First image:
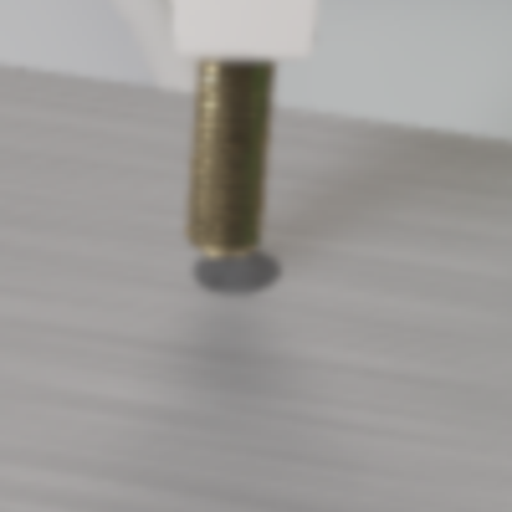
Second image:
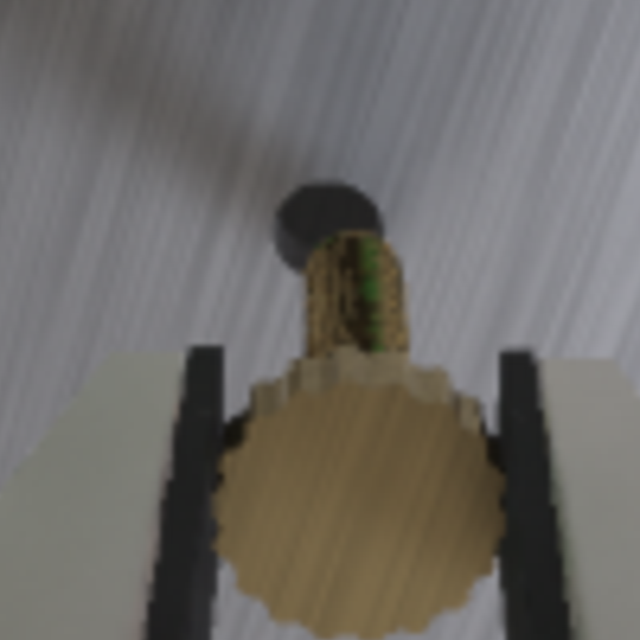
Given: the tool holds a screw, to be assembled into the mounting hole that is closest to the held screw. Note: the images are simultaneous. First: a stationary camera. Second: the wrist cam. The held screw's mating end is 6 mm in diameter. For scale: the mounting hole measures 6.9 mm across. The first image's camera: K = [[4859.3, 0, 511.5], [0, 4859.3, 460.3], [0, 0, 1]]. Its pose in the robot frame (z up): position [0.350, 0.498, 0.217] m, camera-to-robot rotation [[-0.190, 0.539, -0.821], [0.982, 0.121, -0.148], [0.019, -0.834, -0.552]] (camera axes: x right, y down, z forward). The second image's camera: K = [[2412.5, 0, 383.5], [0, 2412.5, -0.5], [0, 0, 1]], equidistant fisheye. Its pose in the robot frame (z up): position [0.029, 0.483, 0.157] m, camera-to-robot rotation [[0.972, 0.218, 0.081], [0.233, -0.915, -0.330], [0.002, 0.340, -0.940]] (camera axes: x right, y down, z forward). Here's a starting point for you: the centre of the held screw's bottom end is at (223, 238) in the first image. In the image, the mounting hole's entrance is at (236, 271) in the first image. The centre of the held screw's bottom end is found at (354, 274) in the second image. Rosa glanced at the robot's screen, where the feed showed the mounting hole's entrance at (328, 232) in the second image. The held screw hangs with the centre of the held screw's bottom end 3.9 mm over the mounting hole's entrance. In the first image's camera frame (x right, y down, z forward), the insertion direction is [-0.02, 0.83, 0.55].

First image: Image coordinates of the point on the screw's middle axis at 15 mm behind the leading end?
(237, 66)
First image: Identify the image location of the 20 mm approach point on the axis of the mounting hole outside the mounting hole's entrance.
(233, 40)
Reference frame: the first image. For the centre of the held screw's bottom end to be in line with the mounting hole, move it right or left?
right
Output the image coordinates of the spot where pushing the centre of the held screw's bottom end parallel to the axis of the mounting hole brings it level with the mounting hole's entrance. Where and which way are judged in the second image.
(355, 246)
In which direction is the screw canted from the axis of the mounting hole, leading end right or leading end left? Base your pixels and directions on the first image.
left
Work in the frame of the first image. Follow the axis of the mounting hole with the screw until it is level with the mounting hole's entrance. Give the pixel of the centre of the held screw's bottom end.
(224, 282)
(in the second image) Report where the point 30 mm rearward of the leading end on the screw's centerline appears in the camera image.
(359, 503)
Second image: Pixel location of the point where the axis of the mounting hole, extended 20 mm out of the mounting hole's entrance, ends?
(321, 391)
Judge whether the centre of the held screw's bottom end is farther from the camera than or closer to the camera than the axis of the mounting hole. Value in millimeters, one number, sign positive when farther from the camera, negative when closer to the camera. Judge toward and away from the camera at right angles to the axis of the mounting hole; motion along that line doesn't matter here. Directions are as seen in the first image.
-1.7
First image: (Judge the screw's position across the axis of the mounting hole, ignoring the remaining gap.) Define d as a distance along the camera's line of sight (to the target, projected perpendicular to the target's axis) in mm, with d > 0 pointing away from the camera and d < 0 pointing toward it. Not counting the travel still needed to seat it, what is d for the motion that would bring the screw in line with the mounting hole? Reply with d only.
1.7
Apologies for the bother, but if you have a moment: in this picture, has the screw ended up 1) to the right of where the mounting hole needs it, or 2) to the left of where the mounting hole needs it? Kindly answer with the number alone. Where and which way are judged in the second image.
1
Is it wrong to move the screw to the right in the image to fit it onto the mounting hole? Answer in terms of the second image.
Yes
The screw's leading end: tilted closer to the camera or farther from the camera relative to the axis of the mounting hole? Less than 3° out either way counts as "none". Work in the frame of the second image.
farther
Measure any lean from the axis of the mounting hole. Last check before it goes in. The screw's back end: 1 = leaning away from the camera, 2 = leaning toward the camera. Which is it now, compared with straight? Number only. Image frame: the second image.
2
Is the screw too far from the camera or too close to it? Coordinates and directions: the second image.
Too far from the camera, by 0.9 mm.
